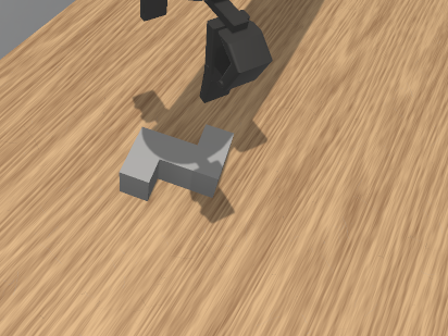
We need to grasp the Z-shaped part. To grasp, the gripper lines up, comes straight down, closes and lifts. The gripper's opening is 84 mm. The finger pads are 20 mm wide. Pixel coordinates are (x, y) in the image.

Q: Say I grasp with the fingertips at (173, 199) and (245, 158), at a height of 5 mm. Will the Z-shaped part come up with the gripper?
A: No.
